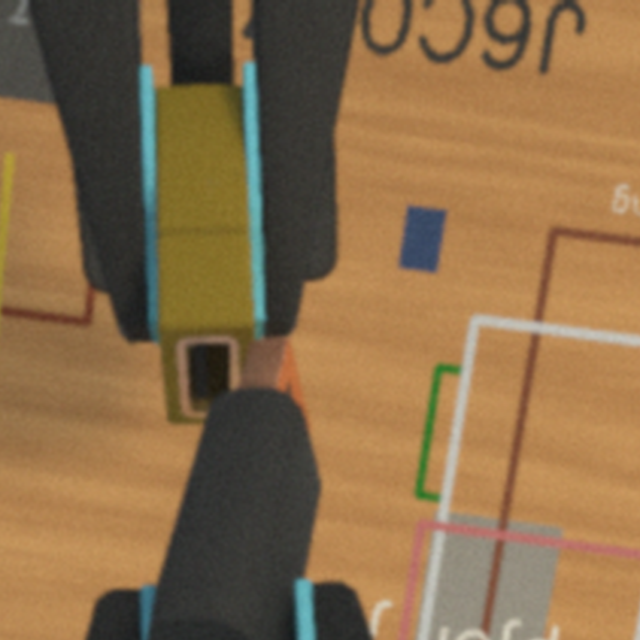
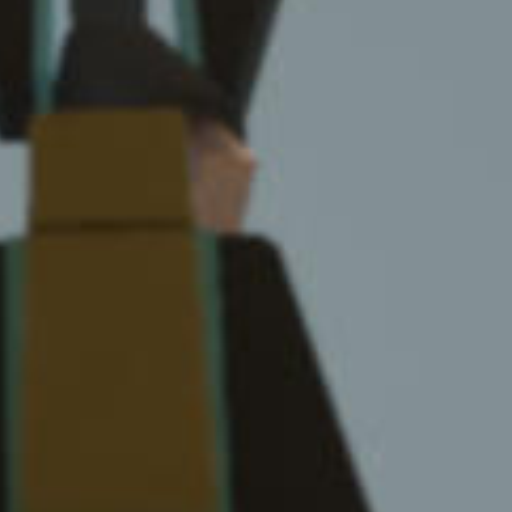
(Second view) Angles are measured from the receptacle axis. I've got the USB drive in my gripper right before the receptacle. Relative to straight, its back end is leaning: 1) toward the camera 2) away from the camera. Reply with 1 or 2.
2

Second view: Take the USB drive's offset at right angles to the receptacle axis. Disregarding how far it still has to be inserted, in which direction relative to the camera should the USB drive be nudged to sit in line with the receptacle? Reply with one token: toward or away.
toward

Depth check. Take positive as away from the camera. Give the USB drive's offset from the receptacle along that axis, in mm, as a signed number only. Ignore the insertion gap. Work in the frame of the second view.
+7

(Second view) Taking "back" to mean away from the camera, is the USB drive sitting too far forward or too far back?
too far back

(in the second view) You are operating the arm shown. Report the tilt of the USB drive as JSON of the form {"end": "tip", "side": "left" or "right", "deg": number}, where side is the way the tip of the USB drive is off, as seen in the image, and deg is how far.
{"end": "tip", "side": "right", "deg": 12}

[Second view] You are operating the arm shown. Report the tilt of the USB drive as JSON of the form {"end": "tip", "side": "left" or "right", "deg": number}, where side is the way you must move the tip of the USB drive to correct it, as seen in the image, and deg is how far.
{"end": "tip", "side": "left", "deg": 12}

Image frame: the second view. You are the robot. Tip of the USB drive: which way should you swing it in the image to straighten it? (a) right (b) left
b

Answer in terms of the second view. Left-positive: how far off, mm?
-8 mm

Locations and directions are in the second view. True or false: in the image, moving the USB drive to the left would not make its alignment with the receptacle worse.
True

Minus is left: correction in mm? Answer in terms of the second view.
-8 mm
